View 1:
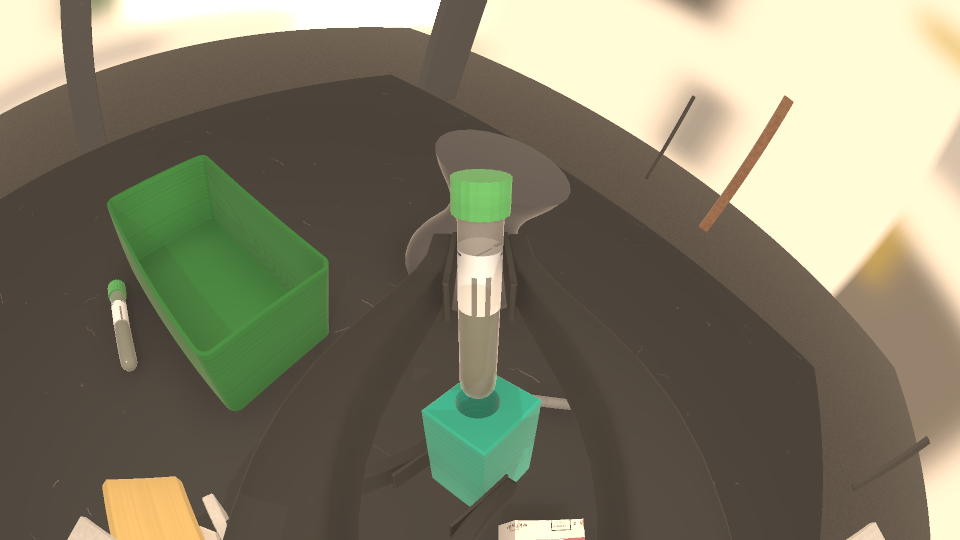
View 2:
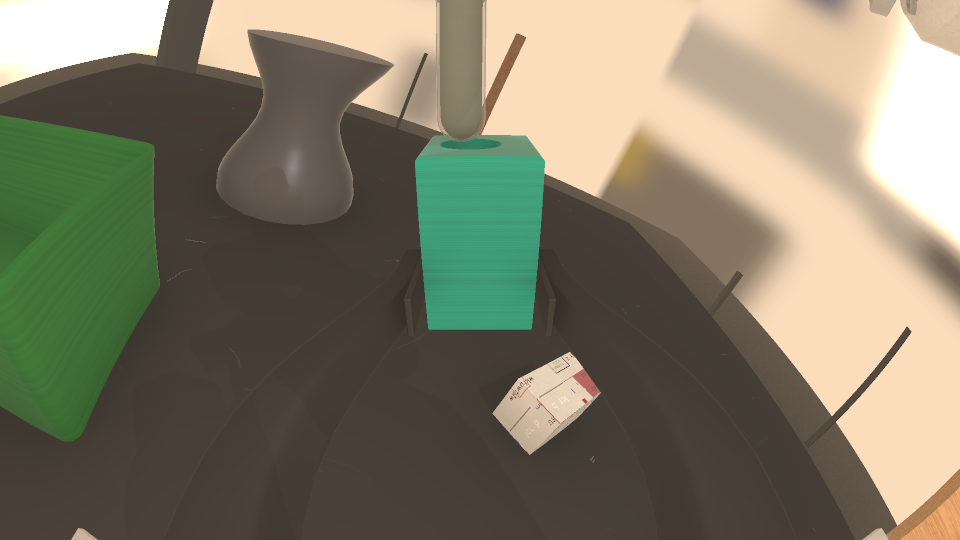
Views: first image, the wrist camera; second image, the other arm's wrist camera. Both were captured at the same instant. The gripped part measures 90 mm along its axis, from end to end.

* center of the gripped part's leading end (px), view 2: [461, 141]
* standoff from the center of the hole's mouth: 0 mm

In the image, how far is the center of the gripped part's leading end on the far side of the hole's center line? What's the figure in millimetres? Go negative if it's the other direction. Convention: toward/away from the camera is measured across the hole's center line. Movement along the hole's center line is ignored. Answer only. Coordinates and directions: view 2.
4
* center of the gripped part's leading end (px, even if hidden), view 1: [477, 393]
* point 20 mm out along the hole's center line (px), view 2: [470, 77]
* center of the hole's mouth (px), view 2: [470, 143]
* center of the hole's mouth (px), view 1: [477, 401]

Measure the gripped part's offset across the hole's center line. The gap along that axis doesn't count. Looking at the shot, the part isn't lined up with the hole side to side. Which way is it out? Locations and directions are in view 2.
Left
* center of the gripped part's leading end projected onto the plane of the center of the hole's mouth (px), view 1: [477, 393]
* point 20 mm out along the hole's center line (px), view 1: [477, 365]
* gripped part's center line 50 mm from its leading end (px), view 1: [479, 290]
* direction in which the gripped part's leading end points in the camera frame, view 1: [-0.01, 0.89, 0.47]
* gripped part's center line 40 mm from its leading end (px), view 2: [461, 13]
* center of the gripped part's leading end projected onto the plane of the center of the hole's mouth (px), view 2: [461, 141]
